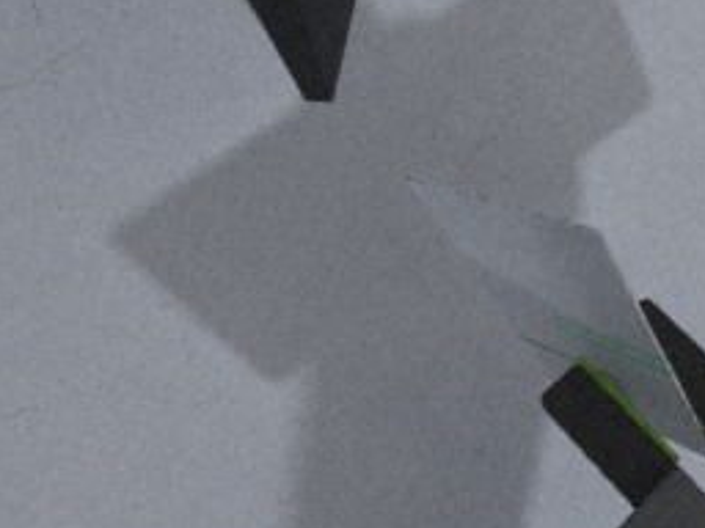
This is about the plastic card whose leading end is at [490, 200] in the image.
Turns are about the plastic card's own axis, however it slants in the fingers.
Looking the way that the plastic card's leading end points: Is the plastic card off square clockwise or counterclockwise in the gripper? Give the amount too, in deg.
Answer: clockwise, 14 degrees
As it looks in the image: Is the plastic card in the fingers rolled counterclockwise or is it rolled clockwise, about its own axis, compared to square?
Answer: counterclockwise
